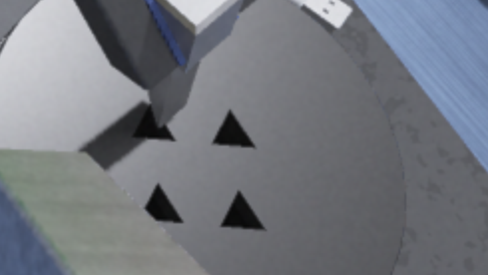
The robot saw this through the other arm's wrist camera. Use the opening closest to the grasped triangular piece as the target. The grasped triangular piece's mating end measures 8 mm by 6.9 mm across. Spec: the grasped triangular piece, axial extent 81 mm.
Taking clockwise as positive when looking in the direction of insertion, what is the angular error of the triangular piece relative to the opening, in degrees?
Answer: -42°
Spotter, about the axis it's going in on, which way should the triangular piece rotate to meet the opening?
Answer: Clockwise
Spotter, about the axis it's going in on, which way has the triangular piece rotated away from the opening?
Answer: Counterclockwise
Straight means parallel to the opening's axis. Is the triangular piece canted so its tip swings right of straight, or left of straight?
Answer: Right
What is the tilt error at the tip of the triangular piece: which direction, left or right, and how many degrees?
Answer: Right, 19°
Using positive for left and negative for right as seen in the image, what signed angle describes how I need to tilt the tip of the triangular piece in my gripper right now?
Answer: 19°
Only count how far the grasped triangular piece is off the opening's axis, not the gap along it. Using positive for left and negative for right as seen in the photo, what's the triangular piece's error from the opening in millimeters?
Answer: -1.8 mm
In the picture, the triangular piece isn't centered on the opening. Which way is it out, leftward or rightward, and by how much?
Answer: Rightward, 1.8 mm
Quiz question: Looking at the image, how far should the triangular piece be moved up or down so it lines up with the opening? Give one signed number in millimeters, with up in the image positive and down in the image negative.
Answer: -3.2 mm
